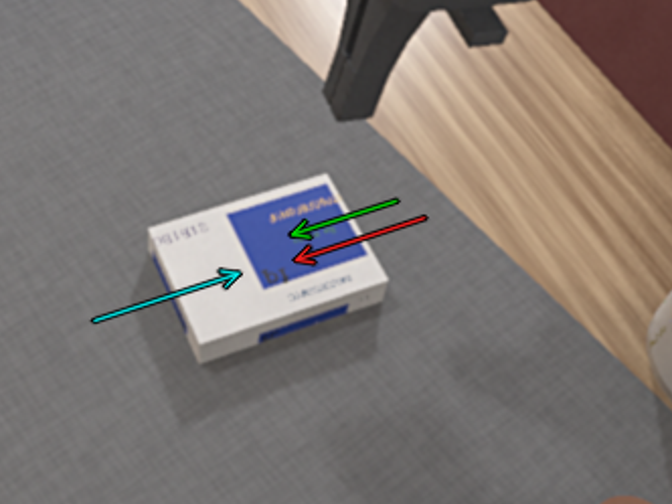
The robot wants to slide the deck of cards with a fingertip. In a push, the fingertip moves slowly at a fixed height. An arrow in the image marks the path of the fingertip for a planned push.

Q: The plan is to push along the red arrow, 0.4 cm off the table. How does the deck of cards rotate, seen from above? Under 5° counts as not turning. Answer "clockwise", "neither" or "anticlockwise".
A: neither
